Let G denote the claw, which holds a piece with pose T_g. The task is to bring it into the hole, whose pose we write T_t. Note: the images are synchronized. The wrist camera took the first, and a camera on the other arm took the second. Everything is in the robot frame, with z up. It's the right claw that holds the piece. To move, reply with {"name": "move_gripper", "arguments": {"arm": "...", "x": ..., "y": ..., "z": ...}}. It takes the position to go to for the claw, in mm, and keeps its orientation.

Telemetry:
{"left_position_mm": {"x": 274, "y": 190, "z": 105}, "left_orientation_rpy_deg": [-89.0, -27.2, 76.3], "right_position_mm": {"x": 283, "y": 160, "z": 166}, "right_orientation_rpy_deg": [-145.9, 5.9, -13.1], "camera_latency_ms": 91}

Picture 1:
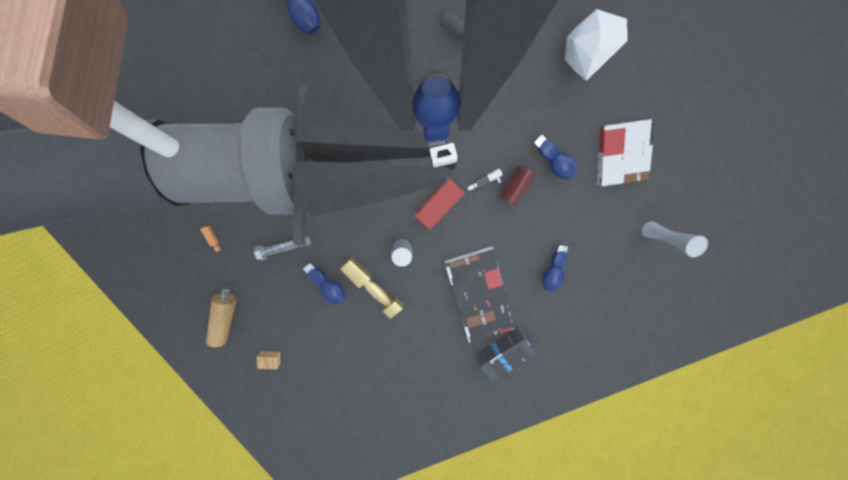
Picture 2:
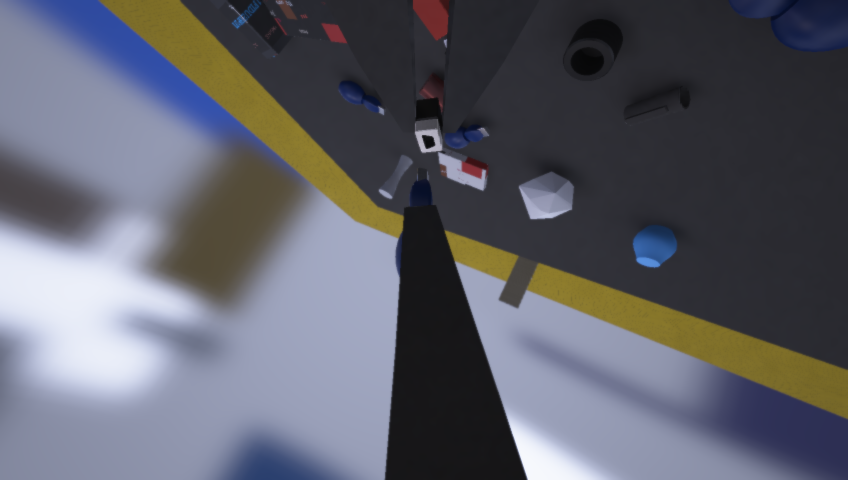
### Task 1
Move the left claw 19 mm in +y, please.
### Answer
{"name": "move_gripper", "arguments": {"arm": "left", "x": 274, "y": 209, "z": 105}}
